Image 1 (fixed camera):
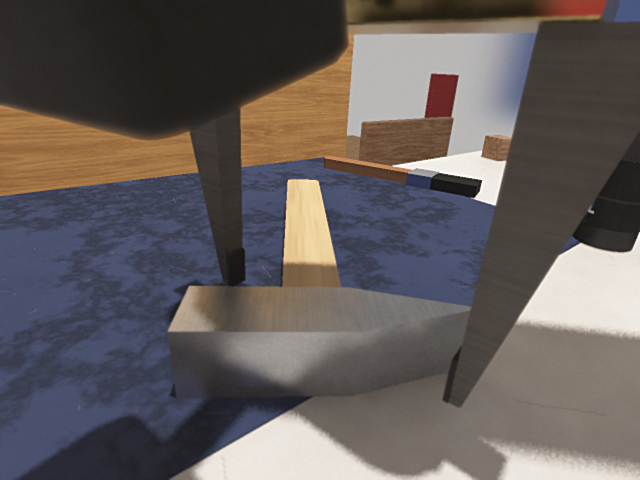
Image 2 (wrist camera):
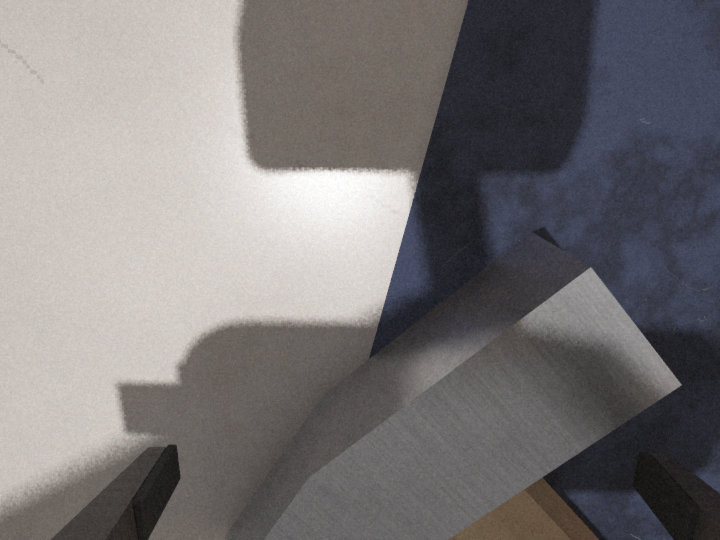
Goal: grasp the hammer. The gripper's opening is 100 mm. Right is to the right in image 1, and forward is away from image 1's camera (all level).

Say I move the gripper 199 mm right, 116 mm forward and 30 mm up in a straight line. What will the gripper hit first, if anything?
The hammer
